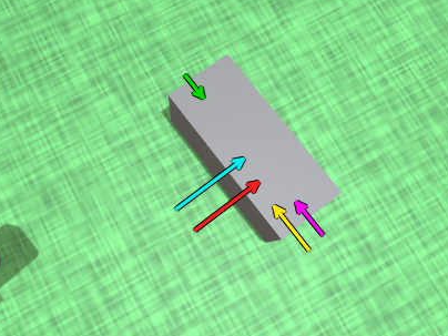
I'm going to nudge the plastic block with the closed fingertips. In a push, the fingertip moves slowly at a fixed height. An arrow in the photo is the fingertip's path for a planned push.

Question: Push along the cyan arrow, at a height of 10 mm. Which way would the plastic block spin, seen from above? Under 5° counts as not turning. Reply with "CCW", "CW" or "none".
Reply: none
